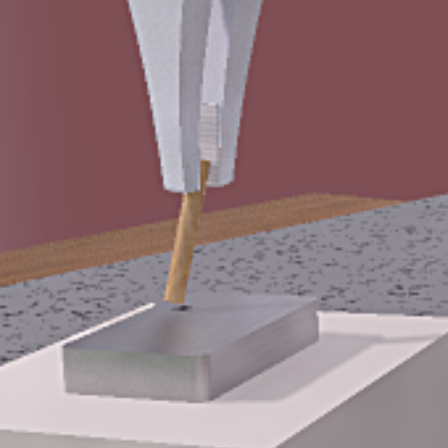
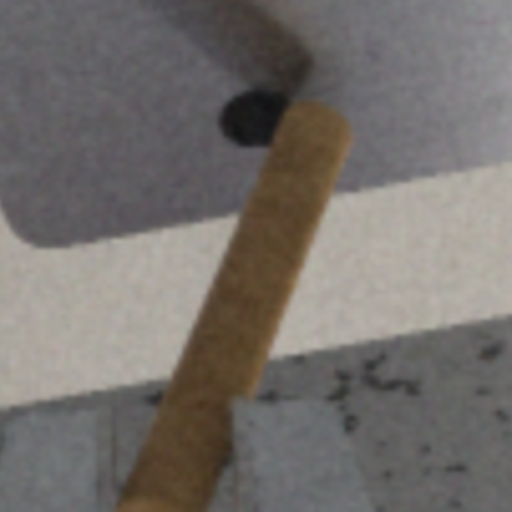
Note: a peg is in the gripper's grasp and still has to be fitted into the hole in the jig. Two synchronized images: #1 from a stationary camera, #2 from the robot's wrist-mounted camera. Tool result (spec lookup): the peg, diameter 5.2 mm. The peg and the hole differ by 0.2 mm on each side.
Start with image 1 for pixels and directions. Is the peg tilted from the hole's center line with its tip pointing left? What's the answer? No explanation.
Yes
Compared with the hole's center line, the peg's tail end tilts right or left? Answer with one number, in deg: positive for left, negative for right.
-14
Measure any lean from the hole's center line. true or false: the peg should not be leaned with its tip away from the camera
false
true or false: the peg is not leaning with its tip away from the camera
true
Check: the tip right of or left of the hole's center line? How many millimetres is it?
2.0 mm left
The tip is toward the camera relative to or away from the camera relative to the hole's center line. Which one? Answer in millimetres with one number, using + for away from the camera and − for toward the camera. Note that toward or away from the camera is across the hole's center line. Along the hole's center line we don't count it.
-3.6
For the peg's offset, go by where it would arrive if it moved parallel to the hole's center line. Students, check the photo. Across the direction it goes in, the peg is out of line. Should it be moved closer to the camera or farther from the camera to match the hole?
Farther
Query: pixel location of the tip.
(173, 302)
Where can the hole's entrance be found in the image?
(182, 308)
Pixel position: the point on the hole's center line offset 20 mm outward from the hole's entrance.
(177, 231)
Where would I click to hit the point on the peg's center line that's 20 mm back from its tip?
(188, 225)
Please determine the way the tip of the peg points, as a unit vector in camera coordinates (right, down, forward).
[-0.18, 0.98, -0.12]
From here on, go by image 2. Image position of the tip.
(316, 131)
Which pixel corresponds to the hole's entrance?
(257, 119)
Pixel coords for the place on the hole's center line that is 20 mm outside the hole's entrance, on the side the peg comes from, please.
(278, 325)
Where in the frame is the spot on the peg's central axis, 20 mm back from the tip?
(236, 326)
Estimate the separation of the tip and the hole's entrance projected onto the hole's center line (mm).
2.4
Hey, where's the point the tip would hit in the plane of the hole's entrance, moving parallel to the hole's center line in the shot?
(313, 108)
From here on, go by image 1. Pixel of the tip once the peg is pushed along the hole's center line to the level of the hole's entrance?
(174, 311)
